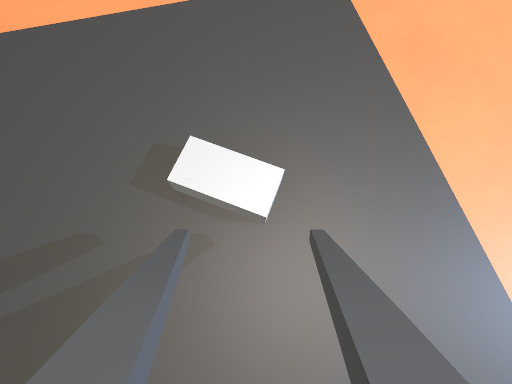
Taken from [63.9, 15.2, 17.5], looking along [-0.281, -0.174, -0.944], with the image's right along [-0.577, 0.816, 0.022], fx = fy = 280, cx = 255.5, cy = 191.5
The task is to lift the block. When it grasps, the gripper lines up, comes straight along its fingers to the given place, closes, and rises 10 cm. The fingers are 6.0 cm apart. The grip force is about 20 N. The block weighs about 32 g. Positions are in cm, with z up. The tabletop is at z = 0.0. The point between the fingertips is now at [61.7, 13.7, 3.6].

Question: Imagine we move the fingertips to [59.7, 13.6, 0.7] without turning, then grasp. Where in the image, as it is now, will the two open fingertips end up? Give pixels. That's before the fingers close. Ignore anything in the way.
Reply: [219, 215] and [315, 215]

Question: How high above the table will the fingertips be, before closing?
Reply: 0.7 cm

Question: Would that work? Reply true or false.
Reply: false
